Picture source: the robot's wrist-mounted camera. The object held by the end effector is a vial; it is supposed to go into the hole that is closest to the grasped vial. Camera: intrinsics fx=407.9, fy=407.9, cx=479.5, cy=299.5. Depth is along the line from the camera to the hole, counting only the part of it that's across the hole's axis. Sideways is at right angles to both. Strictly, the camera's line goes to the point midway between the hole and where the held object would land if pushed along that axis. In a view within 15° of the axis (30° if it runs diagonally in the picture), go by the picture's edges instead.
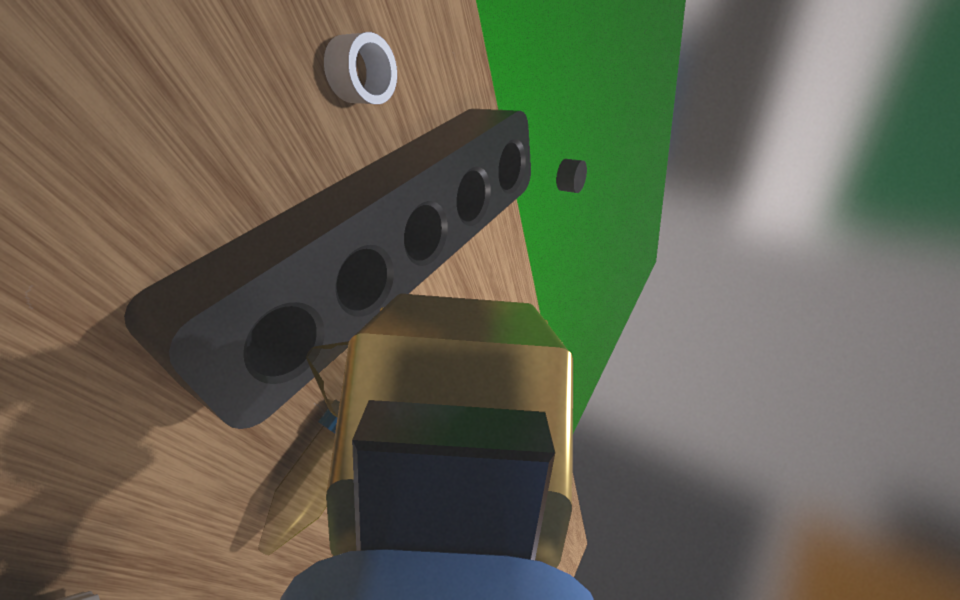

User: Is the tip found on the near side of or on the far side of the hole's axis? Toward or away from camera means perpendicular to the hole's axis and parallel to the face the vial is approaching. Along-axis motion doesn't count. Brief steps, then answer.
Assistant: Tip at (315, 355), hole at (287, 343)
Gap along the axis ≈ 20.0 mm
Pushed straight in, it lands at (279, 335)
Its miss has a component of 11.7 px to the near side
Scale that way ≈ 2.42 px/mm
Offset = 11.7 / 2.42 = 4.8 mm
Answer: Near side
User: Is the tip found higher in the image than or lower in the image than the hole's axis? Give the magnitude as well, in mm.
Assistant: Higher, 1.0 mm
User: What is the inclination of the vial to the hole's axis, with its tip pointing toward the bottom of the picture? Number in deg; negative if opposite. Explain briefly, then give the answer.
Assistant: Tip at (315, 355)
10 mm back along its center line: (335, 365)
If it were straight, that would be at (335, 366)
The difference has a component of 0.9 px toward the top of the picture
At about 3.47 px/mm, that's 0.9 / 3.47 = 0.3 mm
Its rear end leans asin(0.3 / 10) = 2° that way, so its tip points toward the bottom of the picture
Answer: 2
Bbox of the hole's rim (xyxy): [250, 307, 319, 378]
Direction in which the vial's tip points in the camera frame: [-0.82, -0.24, 0.52]
